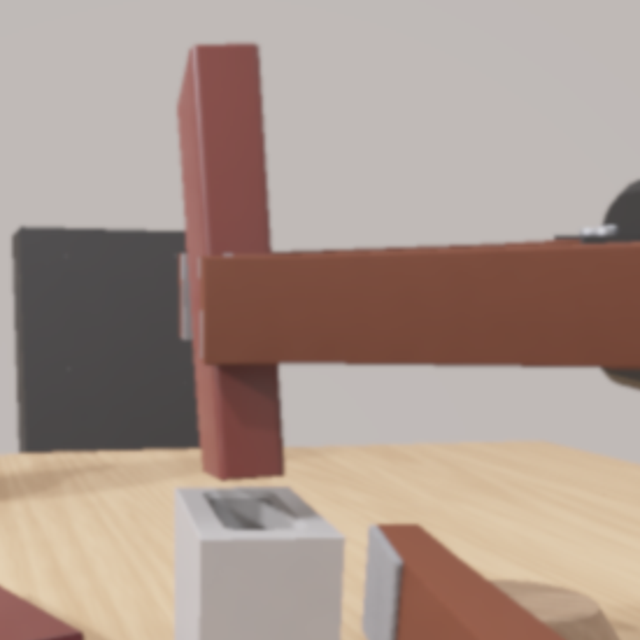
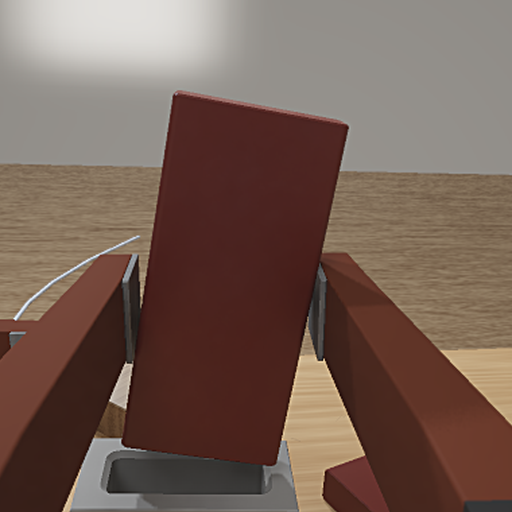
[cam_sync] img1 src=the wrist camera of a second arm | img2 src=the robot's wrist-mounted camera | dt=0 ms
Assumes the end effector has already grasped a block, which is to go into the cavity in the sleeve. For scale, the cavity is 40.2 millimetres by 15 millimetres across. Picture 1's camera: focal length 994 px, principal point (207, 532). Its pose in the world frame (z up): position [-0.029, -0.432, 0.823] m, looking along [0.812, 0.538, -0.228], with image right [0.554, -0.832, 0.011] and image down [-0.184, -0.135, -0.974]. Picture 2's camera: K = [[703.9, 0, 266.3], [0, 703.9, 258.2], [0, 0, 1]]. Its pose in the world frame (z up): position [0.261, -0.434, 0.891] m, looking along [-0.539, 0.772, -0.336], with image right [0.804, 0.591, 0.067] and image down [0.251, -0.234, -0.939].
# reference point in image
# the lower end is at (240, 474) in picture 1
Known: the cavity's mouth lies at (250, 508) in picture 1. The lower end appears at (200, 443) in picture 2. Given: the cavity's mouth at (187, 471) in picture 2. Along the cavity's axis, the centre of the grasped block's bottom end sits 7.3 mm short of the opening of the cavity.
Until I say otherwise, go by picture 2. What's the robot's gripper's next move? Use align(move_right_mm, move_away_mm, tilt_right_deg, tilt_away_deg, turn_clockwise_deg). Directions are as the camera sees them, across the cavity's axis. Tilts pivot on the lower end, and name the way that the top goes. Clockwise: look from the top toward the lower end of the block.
align(-2.9, -1.9, -7, -4, -1)
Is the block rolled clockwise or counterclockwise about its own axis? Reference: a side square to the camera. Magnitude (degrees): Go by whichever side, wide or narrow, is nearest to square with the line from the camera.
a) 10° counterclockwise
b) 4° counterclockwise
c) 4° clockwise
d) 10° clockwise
b
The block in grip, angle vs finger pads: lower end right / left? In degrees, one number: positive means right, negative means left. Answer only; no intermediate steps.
-10
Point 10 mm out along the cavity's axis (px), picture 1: (251, 465)
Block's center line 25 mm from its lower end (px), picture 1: (233, 363)
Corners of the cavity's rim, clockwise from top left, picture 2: (112, 453), (262, 455), (267, 490), (105, 489)
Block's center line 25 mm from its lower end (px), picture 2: (216, 355)
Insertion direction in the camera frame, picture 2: [-0.07, 0.94, 0.34]
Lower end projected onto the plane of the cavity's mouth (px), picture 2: (199, 467)
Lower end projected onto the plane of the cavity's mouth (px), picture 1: (240, 506)
